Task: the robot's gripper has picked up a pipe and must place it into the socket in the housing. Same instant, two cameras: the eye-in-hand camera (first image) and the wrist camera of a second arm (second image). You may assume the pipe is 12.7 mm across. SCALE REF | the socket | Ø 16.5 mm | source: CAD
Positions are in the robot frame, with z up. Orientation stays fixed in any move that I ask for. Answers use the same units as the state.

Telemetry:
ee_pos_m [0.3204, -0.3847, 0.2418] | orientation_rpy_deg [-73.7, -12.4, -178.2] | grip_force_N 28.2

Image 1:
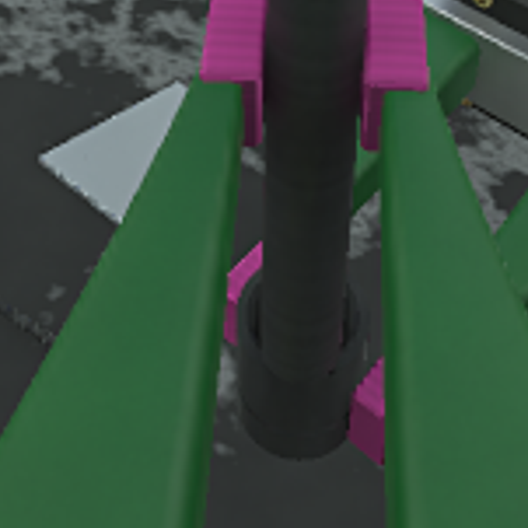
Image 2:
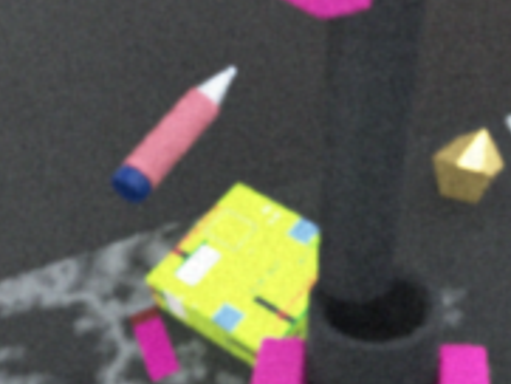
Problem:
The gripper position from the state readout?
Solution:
[0.3204, -0.3847, 0.2418]
